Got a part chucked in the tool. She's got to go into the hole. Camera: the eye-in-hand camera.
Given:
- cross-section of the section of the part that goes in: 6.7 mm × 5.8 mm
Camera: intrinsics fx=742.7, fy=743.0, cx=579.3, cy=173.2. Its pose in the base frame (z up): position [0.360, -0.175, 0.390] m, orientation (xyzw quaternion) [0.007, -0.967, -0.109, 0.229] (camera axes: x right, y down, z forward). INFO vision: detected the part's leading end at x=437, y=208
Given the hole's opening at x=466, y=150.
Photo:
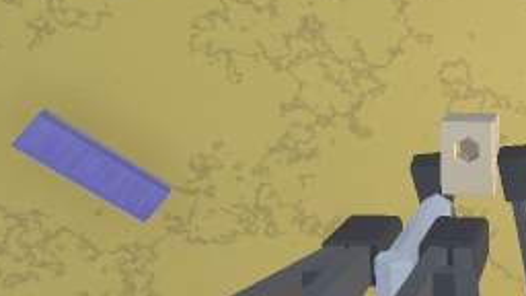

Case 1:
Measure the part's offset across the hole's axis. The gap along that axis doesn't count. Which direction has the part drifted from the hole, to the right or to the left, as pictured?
It has drifted to the right.
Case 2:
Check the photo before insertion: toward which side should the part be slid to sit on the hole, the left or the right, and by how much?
The left, 1 mm
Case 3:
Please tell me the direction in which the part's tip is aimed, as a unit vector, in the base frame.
[-0.43, -0.02, -0.90]
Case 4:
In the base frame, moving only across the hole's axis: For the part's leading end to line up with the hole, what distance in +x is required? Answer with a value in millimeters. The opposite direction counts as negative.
1
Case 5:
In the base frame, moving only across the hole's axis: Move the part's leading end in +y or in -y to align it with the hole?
-y
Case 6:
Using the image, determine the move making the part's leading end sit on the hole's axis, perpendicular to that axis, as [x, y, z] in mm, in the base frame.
[1.0, -1.5, -0.5]
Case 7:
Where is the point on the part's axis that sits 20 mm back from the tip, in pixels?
x=419, y=237
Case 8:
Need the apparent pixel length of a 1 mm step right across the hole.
3.6
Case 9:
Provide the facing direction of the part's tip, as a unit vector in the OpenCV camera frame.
[-0.02, -0.23, 0.97]
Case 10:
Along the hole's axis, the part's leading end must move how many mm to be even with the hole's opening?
Can't tell exactly when looking along the axis: probably 43 to 66 mm. A side view would help.
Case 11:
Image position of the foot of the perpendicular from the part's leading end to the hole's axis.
x=432, y=201
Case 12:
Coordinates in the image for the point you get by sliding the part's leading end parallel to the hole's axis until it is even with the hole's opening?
x=470, y=156
